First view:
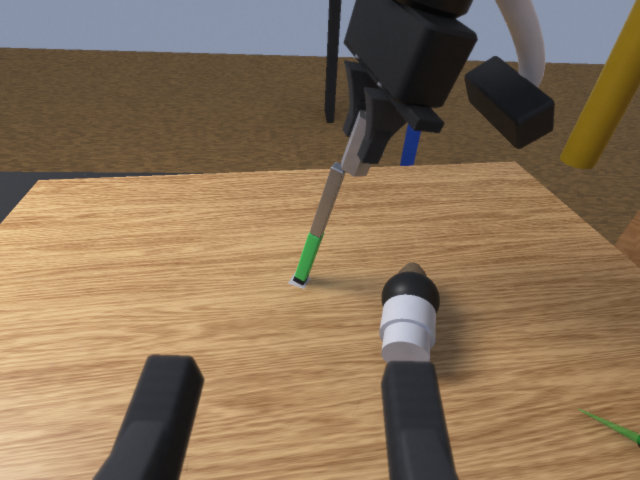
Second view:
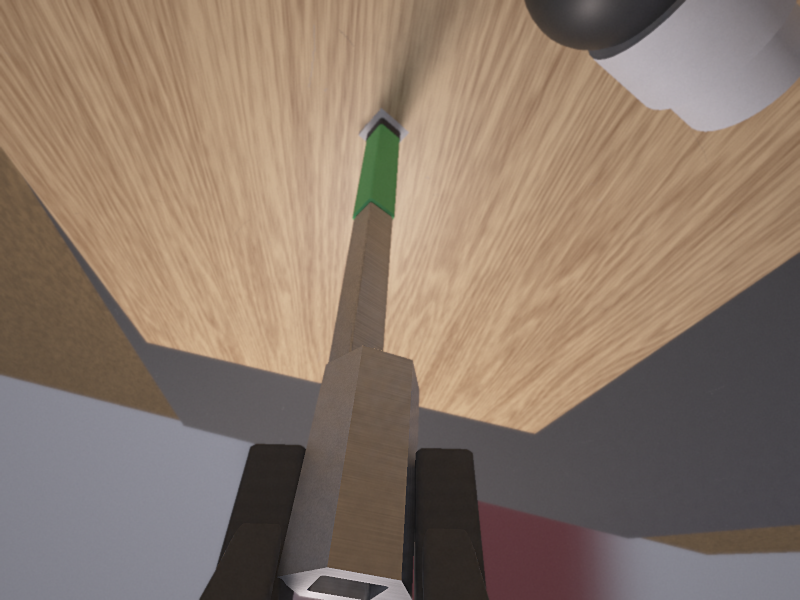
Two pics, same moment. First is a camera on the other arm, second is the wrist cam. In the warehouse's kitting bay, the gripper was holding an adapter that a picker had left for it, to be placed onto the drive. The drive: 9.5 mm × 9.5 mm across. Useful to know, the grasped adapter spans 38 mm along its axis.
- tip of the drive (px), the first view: x=339, y=166
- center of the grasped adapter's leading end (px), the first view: x=353, y=168
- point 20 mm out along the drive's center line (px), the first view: x=348, y=141
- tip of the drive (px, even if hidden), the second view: x=352, y=386
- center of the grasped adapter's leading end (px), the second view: x=373, y=376
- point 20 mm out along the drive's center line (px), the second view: x=341, y=475
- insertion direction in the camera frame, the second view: [0.03, -0.72, 0.70]
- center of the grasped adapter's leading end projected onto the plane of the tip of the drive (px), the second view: x=374, y=366
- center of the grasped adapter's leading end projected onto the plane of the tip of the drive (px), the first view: x=352, y=171
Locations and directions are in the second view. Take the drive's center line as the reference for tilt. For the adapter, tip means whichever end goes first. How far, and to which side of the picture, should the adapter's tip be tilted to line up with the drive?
2° to the left
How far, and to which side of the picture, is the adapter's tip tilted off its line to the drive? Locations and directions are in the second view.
2° to the right
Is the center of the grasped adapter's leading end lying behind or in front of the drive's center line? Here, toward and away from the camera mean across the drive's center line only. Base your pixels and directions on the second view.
in front
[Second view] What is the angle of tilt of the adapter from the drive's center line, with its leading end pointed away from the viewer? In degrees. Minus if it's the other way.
1
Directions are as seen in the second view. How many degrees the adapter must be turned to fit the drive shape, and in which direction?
20° clockwise
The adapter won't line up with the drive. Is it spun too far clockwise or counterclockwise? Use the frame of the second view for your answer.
It's spun 20° too far counterclockwise.
